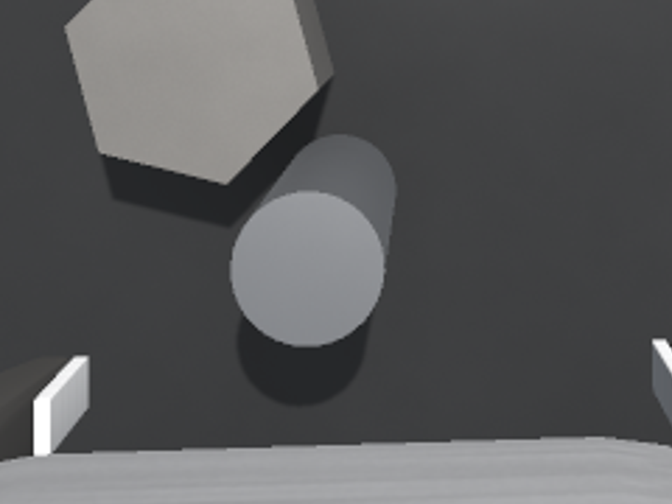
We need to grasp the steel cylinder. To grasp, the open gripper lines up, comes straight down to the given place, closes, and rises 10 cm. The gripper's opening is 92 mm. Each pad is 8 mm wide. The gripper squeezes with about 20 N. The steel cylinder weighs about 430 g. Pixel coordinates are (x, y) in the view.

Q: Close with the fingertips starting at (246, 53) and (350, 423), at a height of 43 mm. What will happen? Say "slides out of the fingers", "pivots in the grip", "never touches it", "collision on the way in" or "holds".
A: holds
